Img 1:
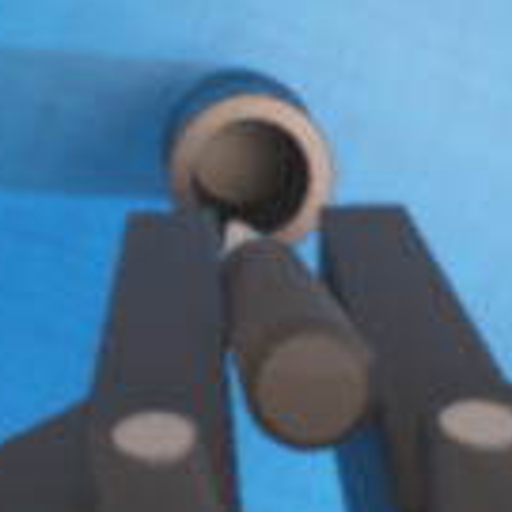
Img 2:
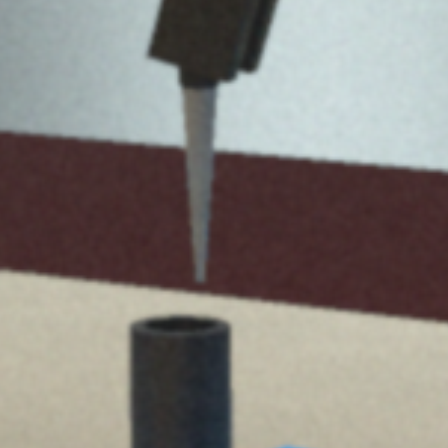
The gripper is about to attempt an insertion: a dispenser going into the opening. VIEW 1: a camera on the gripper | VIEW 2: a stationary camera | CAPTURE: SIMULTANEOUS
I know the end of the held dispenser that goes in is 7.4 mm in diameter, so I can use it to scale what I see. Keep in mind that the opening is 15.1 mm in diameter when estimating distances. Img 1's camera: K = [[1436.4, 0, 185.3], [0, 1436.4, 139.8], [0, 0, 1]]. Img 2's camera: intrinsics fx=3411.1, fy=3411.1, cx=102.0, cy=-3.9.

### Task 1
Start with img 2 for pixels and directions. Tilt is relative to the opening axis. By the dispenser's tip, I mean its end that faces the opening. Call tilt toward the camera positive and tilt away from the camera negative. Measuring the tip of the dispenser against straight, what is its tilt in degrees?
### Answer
+2°

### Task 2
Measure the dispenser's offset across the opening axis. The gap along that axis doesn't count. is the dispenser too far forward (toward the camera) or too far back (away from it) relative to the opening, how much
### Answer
too far forward, 4 mm

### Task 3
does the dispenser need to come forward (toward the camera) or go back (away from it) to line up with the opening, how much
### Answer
back, 4 mm

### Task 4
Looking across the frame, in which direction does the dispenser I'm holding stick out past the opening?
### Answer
To the right.
